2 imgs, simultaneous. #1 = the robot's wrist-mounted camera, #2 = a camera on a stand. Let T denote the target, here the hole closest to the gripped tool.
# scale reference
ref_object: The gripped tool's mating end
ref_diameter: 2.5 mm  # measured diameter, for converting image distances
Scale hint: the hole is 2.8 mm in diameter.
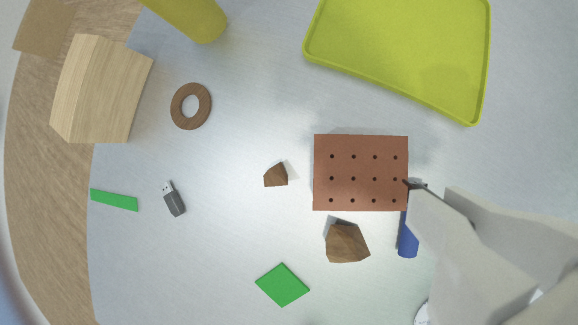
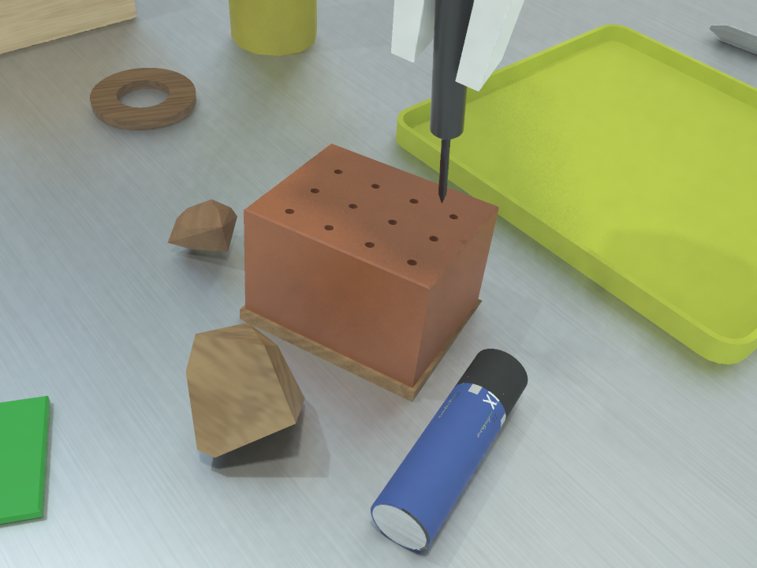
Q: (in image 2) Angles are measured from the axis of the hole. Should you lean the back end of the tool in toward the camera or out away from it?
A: away
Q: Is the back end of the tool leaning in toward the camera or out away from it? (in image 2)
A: toward
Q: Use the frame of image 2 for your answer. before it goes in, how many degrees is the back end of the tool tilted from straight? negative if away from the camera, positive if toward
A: +10°
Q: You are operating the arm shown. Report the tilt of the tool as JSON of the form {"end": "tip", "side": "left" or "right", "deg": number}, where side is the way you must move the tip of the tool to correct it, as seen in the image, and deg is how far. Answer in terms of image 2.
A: {"end": "tip", "side": "left", "deg": 4}
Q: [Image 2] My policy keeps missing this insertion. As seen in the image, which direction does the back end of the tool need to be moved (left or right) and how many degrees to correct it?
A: Right, 4 degrees
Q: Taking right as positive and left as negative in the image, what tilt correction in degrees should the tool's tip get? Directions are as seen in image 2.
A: -4°
